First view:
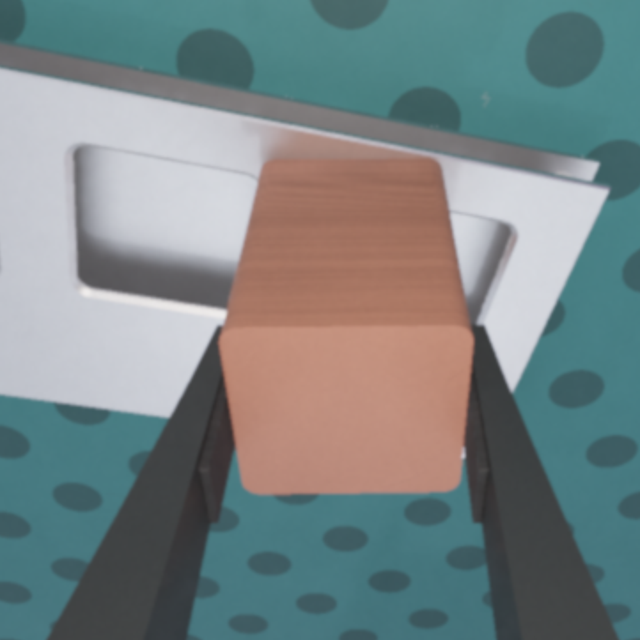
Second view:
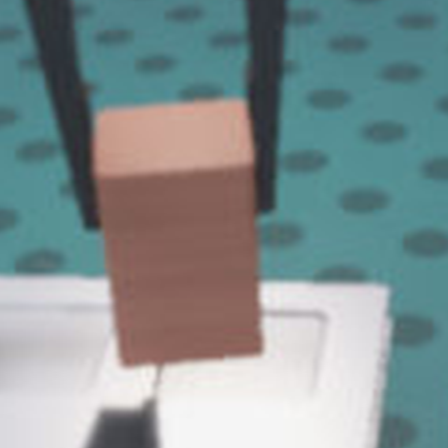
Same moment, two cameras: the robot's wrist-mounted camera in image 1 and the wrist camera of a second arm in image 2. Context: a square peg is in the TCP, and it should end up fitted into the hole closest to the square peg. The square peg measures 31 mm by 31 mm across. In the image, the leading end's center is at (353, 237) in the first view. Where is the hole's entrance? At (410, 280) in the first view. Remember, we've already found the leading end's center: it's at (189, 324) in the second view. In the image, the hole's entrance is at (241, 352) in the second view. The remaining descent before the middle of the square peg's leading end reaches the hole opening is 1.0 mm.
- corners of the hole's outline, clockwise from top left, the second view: (180, 308), (325, 312), (308, 401), (153, 395)

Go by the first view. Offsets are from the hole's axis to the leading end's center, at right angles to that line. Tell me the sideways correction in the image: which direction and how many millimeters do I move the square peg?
Right, 10.4 mm

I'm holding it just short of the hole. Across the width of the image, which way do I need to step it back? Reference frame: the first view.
To the right.

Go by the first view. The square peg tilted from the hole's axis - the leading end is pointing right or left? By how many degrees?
left, 1°

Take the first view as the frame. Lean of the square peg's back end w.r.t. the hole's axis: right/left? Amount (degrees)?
right, 1°
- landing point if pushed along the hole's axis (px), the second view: (189, 328)
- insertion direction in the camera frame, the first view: [-0.01, -0.63, 0.78]
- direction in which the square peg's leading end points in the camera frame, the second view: [0.02, 0.84, 0.54]
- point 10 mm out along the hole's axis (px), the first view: (412, 314)
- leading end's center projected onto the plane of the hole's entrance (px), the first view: (353, 234)

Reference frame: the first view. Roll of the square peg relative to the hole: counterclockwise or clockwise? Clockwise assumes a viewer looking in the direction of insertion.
counterclockwise

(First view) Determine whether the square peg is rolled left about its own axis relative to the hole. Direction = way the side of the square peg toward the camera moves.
yes
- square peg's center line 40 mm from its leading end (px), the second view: (174, 157)
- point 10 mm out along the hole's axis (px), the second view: (238, 313)

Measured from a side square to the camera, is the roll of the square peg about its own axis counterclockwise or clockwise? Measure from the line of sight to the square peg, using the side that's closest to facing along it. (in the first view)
counterclockwise

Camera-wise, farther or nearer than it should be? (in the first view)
Nearer

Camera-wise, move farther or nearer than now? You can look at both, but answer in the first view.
Farther

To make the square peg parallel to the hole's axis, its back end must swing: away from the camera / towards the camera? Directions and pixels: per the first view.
away

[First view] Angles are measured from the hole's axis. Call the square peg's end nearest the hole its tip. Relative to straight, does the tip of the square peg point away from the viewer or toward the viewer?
away
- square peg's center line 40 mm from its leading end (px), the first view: (349, 392)
